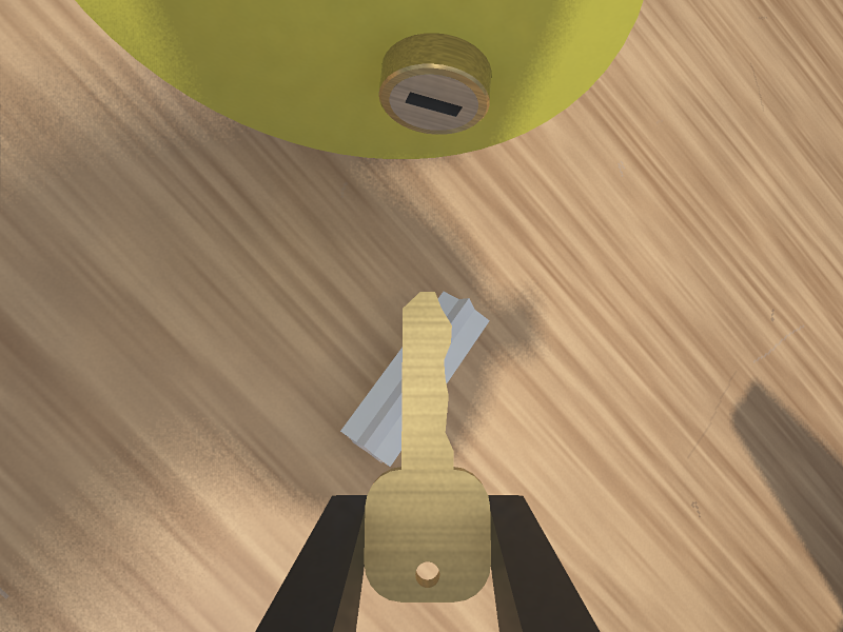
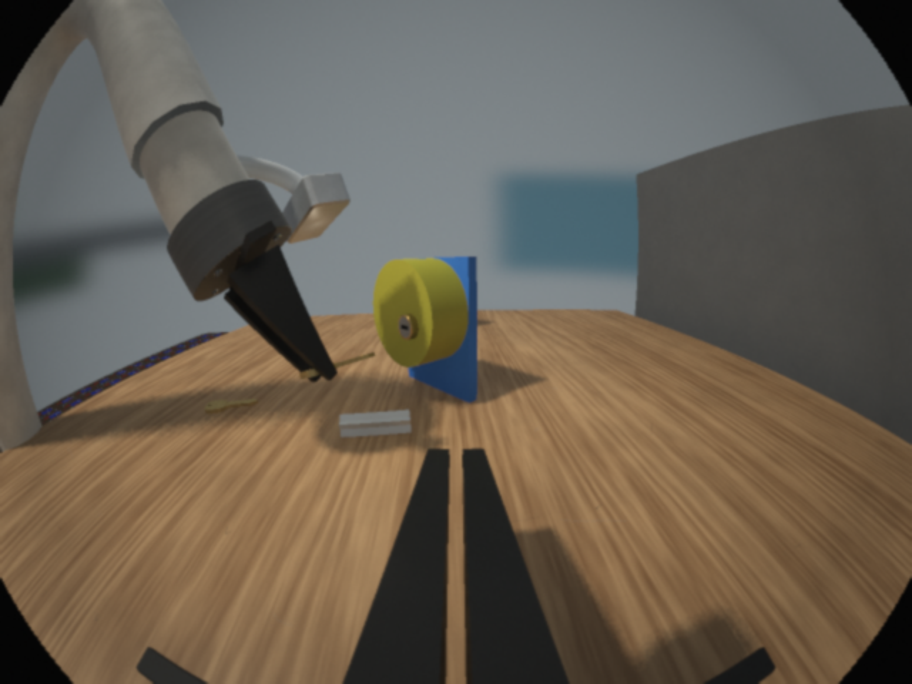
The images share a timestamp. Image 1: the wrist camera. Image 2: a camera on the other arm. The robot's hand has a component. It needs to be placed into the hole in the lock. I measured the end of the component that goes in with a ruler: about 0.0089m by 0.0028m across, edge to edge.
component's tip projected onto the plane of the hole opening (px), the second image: x=409, y=345
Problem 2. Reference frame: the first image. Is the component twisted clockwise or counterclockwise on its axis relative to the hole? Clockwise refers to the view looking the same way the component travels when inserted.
counterclockwise
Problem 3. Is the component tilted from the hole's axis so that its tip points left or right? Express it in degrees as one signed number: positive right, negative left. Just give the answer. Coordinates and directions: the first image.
-5
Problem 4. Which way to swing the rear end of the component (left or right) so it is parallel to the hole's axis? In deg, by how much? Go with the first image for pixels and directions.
left, 5°
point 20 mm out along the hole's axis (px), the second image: x=380, y=332
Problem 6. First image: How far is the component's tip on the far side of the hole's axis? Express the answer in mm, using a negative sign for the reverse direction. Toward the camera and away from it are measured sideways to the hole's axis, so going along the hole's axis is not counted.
13.6
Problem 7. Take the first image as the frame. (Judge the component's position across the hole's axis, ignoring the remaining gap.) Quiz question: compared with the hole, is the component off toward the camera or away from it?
Away from it
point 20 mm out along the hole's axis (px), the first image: x=423, y=216
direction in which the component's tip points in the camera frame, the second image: [0.67, -0.22, 0.71]
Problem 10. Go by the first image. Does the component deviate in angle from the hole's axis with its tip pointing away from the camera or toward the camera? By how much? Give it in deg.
toward, 3°
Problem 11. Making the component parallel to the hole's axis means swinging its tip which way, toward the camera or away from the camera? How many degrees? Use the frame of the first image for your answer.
away, 3°
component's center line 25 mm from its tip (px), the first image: x=427, y=434
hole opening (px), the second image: x=404, y=327
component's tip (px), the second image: x=373, y=354
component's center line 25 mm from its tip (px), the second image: x=340, y=364
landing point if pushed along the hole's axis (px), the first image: x=439, y=148
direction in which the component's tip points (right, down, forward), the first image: [0.00, -0.99, 0.15]
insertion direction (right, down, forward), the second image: [0.74, -0.18, 0.65]
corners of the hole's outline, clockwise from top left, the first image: x=410, y=91, x=463, y=106, x=456, y=116, x=404, y=102
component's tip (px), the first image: x=427, y=293
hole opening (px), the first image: x=433, y=104
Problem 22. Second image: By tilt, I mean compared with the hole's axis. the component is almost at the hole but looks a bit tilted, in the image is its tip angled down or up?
its tip is angled up.
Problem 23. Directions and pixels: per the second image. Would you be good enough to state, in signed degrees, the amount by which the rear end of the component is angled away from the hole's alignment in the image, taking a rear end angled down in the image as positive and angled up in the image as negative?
+3°
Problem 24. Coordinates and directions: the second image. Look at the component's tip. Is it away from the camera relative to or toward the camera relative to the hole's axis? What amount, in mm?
toward, 1.9 mm
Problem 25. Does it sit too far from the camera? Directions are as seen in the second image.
No.
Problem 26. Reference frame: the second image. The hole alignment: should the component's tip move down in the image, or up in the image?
up
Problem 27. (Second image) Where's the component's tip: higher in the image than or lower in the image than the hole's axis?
lower
